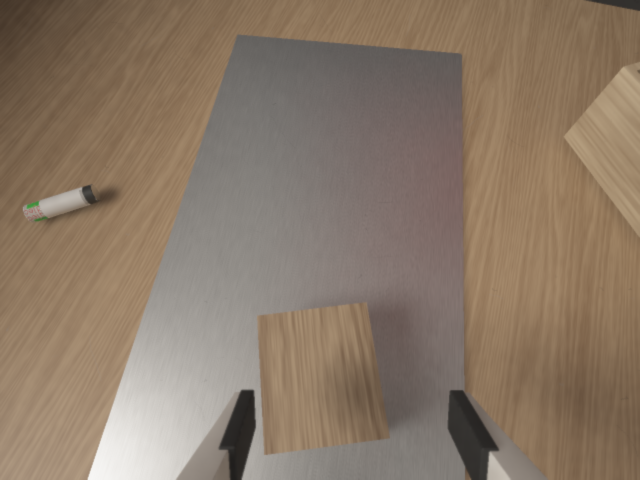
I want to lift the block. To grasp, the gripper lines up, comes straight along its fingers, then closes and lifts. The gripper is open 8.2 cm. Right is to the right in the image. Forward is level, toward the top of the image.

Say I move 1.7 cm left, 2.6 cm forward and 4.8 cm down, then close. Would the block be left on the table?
No

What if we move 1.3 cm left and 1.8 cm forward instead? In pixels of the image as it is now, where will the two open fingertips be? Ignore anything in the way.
(228, 365) and (412, 366)

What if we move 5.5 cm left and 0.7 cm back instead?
(125, 426) and (319, 427)

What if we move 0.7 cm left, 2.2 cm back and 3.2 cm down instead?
(248, 458) and (419, 459)
